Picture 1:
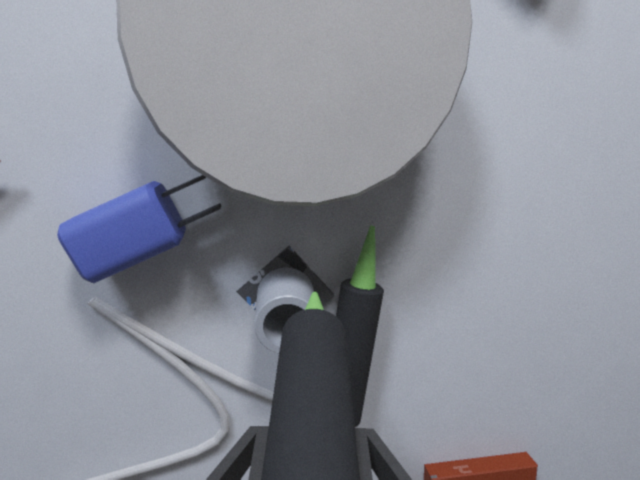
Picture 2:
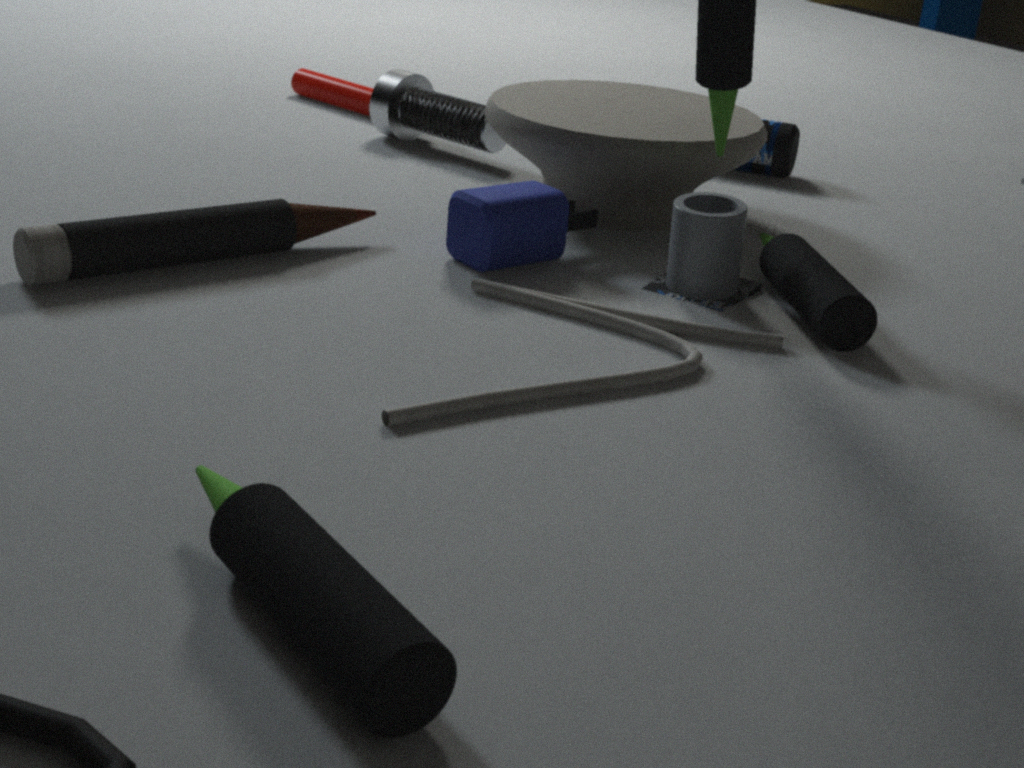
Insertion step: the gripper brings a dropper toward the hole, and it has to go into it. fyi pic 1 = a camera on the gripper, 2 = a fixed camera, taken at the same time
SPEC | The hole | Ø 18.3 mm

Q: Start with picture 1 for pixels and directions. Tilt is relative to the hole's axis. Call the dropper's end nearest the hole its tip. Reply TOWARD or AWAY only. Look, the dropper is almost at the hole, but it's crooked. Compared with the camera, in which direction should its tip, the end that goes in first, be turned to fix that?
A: AWAY

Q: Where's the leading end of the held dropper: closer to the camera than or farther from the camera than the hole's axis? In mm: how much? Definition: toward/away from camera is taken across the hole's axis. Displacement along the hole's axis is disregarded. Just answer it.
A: closer, 16 mm

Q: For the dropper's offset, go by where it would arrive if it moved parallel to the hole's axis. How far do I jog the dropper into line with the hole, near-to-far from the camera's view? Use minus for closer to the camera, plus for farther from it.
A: +16 mm

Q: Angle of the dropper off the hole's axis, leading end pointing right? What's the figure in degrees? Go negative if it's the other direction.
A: +5.3

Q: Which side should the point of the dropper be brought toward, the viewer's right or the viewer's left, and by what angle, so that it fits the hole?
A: The viewer's left, 5.3°
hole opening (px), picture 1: (287, 325)
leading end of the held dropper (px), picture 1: (314, 294)
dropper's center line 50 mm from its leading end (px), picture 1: (312, 387)
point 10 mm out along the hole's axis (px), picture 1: (287, 339)
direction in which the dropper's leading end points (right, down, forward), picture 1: [0.01, -0.33, 0.94]
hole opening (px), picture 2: (710, 204)
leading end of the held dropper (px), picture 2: (720, 155)
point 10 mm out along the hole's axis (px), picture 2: (713, 175)
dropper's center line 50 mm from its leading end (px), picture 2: (726, 9)
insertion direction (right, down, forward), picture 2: [-0.03, 0.89, 0.46]
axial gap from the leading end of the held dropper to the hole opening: 11 mm
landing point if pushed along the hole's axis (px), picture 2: (716, 185)
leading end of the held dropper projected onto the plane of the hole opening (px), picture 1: (312, 282)
